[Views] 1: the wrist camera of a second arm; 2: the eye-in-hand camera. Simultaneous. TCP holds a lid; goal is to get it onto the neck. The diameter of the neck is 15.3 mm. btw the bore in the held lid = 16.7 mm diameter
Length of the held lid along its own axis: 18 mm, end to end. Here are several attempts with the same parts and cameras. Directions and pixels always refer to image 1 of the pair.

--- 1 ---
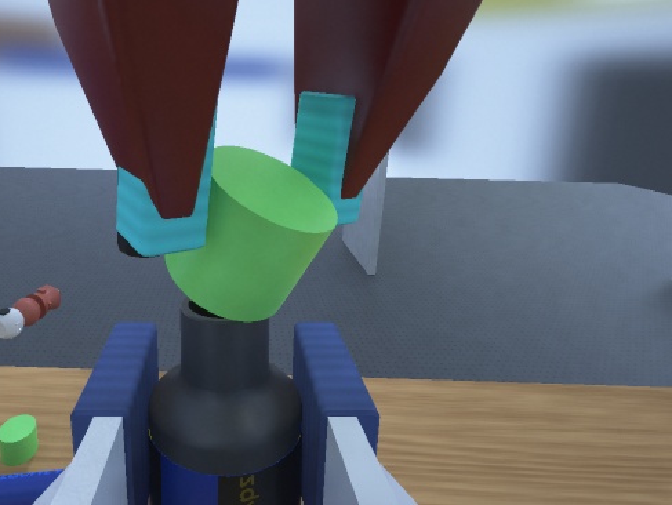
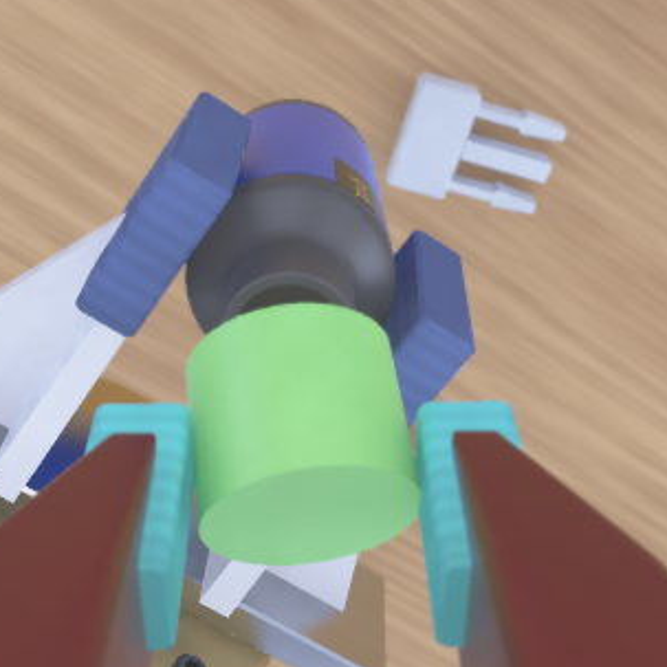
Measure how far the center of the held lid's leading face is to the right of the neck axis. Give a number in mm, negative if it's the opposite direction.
0.1
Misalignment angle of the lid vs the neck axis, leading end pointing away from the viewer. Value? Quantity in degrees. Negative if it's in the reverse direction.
24

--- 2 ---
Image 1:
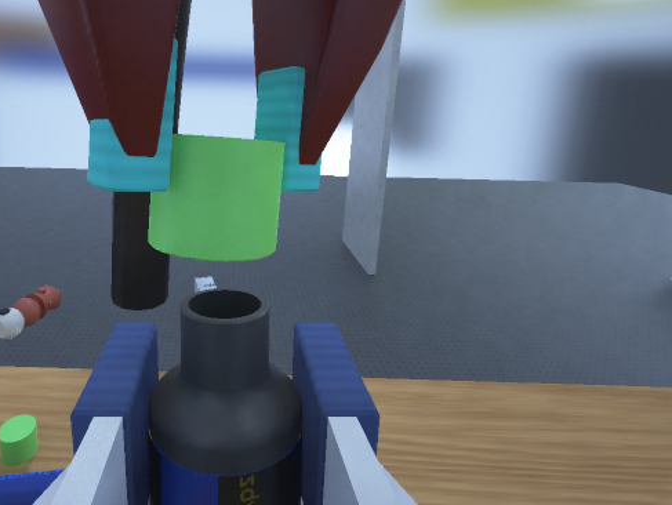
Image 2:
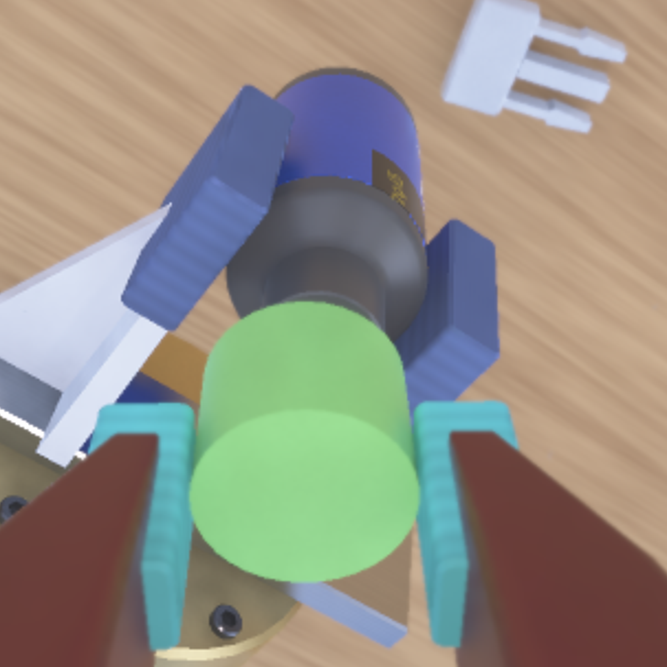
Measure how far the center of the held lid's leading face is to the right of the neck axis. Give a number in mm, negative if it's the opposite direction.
-2.1
